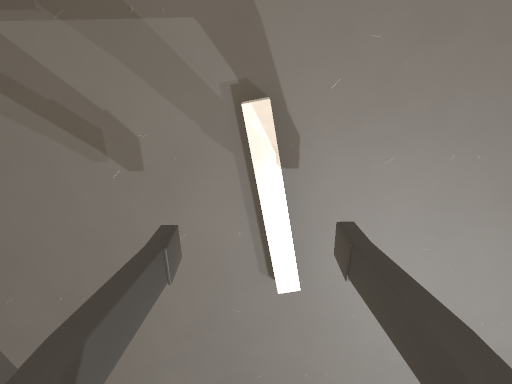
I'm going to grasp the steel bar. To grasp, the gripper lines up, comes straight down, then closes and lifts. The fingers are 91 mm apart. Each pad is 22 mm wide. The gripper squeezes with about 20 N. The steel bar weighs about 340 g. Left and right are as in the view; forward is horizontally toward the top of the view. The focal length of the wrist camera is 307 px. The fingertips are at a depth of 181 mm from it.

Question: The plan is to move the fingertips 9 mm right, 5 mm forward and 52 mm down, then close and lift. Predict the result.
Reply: It's held firmly, and lifts cleanly.

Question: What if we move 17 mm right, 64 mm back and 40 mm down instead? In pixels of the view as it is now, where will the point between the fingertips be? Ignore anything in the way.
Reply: [278, 285]

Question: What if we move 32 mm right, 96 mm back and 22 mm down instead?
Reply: [298, 335]

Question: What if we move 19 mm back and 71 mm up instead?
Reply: [259, 373]

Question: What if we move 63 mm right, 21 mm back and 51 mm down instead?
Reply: [338, 229]

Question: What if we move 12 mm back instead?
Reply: [257, 256]

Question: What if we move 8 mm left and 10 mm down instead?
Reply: [244, 231]

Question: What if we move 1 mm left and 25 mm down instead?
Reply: [255, 220]

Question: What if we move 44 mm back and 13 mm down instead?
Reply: [257, 287]
